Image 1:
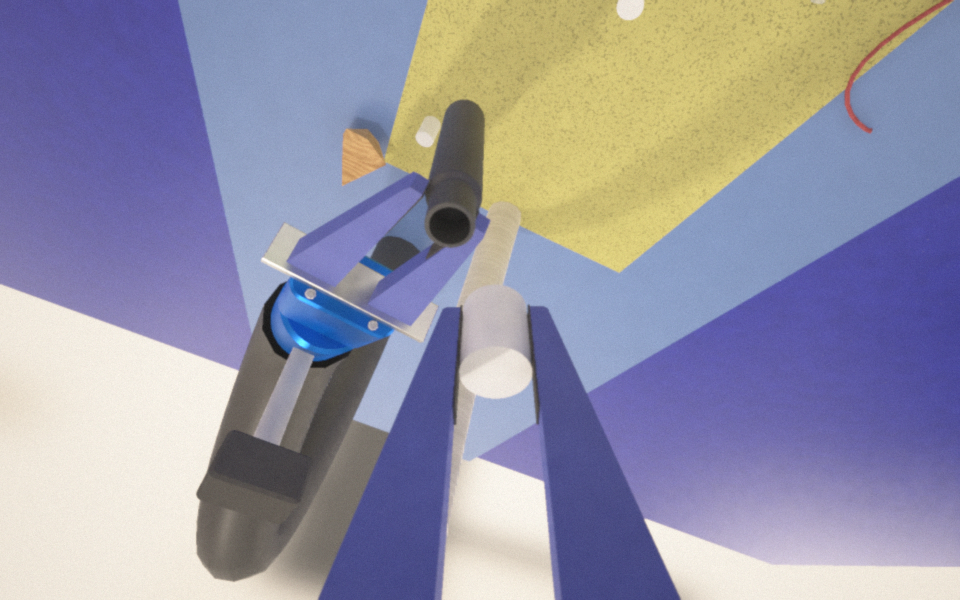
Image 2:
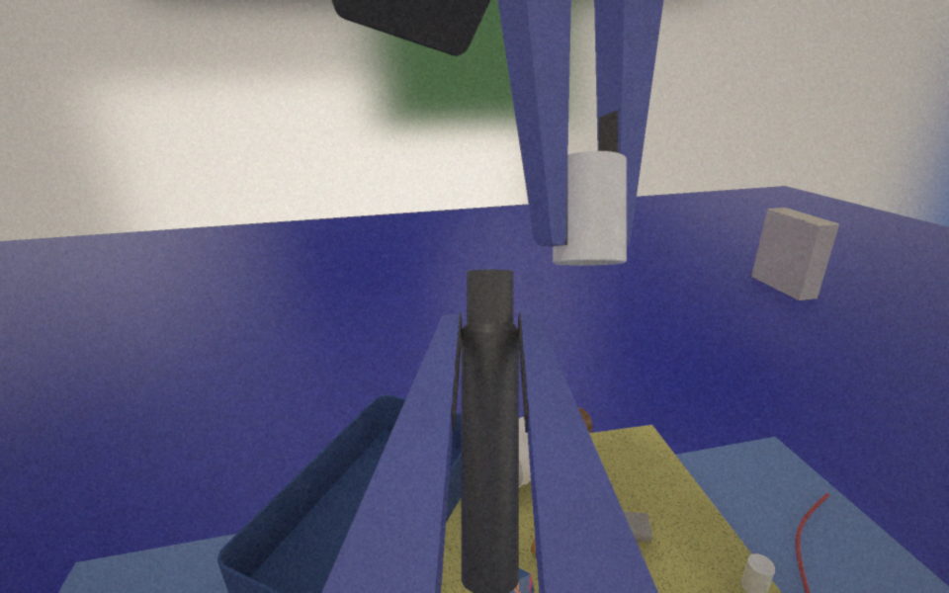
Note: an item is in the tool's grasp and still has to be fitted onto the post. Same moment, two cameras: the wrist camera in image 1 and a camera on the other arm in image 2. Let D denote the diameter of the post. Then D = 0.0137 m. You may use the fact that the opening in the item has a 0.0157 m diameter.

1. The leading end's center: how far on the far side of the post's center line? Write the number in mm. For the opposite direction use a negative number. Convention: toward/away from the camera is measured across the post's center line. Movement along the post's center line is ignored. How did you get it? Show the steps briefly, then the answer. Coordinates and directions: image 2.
Image 2: leading end at (588, 263), post at (490, 270)
Image 1: leading end at (494, 309), post at (449, 226)
Let g be the gap along the axis, d the offset away from image 2's camera, and s the offset to the right in image 2
s ≈ 27.2 mm
In image 2 it looks 2.0 mm out along the axis: 1.0 g - 0.05 d + 0.01 s = 2.0
In image 1 it looks 22.3 mm out along the axis: 0.48 g - 0.75 d + 0.46 s = 22.3
Solving: g = 1.1 mm, d = -12.3 mm
Answer: -12.3
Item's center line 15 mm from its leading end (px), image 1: (495, 343)
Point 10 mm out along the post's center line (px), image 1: (447, 245)
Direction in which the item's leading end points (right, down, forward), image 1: [0.02, -0.60, 0.80]
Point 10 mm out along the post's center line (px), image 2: (490, 236)
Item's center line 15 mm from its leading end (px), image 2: (588, 205)
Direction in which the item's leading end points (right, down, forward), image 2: [0.00, 1.00, 0.00]
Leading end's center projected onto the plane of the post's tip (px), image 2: (588, 267)
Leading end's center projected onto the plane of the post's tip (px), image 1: (494, 307)
